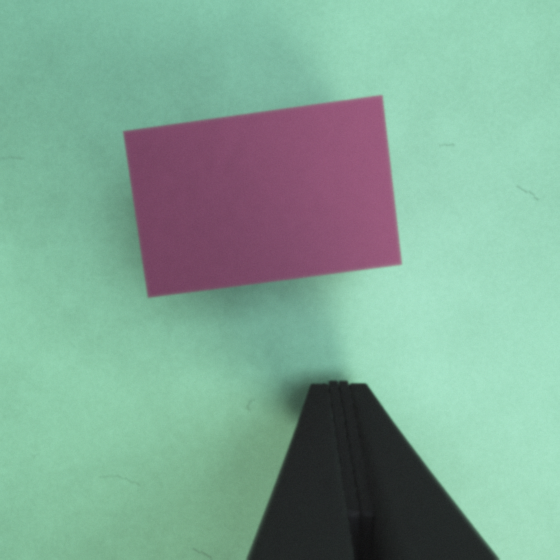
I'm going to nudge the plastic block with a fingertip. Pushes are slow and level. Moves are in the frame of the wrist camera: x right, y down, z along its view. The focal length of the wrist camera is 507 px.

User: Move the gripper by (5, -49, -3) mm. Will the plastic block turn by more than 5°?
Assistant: Yes

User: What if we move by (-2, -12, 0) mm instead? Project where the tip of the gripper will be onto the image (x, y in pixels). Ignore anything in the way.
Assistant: (327, 361)
